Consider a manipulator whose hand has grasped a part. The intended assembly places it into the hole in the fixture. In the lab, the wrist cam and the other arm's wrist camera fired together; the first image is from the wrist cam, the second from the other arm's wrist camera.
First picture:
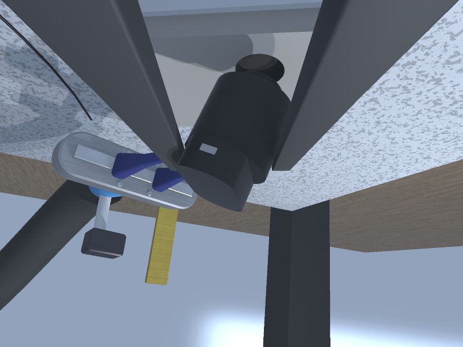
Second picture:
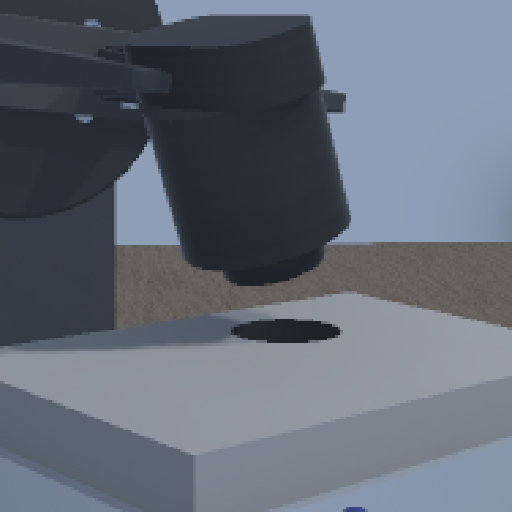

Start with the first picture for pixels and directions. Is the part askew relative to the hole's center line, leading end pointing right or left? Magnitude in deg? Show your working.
Leading end at (259, 87)
50 mm back along its center line: (212, 190)
If it were straight, that would be at (250, 199)
The difference has a component of 39.3 px left
At about 2.6 px/mm, that's 39.3 / 2.6 = 15.1 mm
Its tail end leans asin(15.1 / 50) = 18° that way, so its leading end points right
=> Right, 18 degrees
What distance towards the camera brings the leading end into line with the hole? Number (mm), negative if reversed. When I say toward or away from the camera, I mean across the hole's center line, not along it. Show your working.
The first picture: leading end at (259, 87), hole at (259, 70)
The second picture: leading end at (275, 265), hole at (287, 330)
Let g be the gap along the axis, d the offset away from the first picture's camera, and s the offset to the right in the first picture
s ≈ 0.5 mm
In the first picture it looks 6.8 mm out along the axis: 0.79 g + 0.61 d = 6.8
In the second picture it looks 13.5 mm out along the axis: 0.98 g - 0.18 d + 0.12 s = 13.5
Solving: g = 12.7 mm, d = -5.3 mm
=> -5.3
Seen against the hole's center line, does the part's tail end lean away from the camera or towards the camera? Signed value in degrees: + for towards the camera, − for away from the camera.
-1
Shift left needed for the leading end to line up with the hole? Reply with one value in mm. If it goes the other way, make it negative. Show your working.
Leading end at (259, 87), hole at (259, 70)
Gap along the axis ≈ 12.8 mm
Pushed straight in, it lands at (261, 63)
Its miss has a component of 1.2 px right
Scale that way ≈ 2.21 px/mm
Offset = 1.2 / 2.21 = 0.5 mm
=> 0.5
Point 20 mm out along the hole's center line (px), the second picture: (288, 235)
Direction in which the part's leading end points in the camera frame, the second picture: [0.17, 0.92, 0.36]
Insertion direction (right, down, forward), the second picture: [-0.04, 0.99, 0.15]
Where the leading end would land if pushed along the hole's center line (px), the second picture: (274, 325)
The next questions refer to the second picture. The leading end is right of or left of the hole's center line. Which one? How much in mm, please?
Left, 2.5 mm
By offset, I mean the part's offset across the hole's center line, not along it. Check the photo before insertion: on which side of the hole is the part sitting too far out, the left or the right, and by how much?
The left, 2.5 mm
